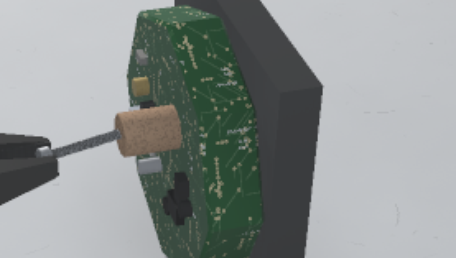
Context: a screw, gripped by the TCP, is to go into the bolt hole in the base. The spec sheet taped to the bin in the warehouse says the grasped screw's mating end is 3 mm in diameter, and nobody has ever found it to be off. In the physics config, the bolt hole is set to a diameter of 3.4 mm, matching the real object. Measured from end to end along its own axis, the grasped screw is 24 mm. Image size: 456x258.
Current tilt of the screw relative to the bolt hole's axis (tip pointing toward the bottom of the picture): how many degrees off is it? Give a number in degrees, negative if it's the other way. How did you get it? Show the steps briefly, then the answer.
Tip at (118, 134)
10 mm back along its center line: (87, 144)
If it were straight, that would be at (84, 139)
The difference has a component of 4.8 px toward the bottom of the picture
At about 3.6 px/mm, that's 4.8 / 3.6 = 1.3 mm
Its back end leans asin(1.3 / 10) = 7° that way, so its tip points toward the top of the picture
Answer: -7
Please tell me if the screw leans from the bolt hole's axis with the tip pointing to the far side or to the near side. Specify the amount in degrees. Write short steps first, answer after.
If it were straight, the screw would be seen about 77° from end-on
It's seen about 67° from end-on
Its back end leans 77 - 67 = 10° to the near side, so its tip points to the far side
Answer: 10° to the far side
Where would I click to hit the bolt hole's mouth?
(120, 135)
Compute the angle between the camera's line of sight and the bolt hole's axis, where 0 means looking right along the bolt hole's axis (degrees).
77
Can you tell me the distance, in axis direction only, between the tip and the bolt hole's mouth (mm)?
0.4
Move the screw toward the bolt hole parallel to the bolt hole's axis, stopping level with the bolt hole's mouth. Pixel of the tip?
(120, 133)
